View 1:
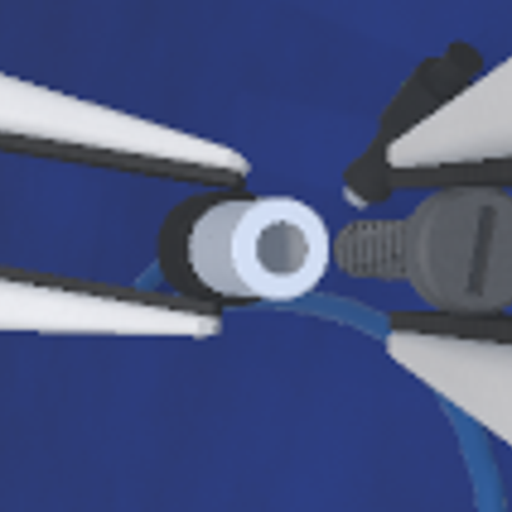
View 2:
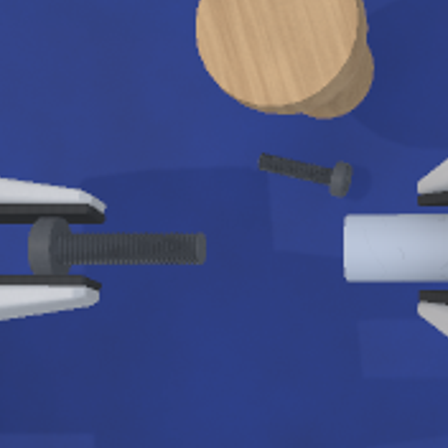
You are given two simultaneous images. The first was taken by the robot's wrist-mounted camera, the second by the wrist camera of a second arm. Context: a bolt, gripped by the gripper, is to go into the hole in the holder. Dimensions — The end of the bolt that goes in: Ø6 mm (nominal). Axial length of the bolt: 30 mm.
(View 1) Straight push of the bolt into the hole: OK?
Yes. It's lined up and straight, so slide it straight in.
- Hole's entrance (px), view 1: (282, 248)
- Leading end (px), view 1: (359, 249)
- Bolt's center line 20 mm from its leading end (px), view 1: (435, 249)
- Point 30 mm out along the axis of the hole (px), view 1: (374, 249)
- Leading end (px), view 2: (202, 248)
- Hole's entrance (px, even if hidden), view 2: (346, 248)
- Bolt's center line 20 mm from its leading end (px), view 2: (94, 248)
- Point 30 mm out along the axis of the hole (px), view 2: (180, 248)
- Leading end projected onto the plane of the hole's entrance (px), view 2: (346, 248)
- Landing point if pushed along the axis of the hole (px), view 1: (282, 248)
